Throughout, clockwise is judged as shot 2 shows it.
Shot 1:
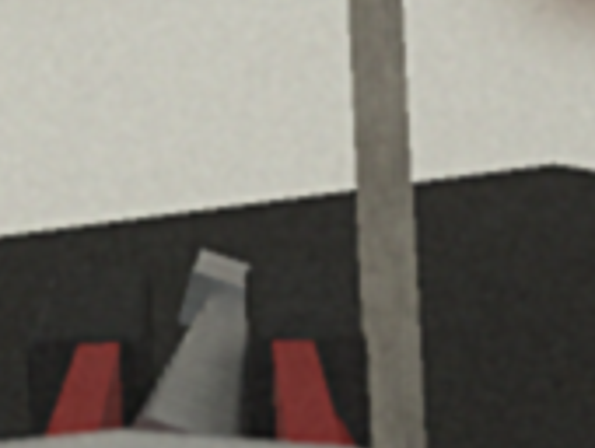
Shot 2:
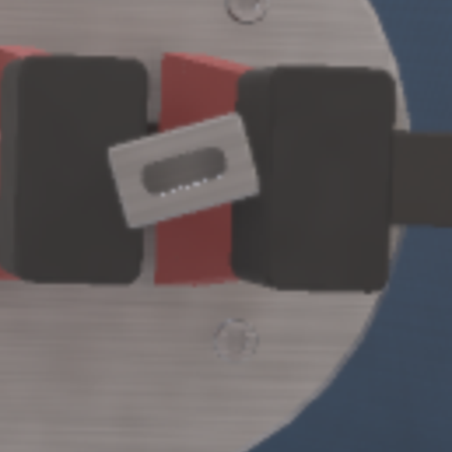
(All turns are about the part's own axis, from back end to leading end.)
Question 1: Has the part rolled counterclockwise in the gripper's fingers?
Yes
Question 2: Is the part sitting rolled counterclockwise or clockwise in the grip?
Counterclockwise
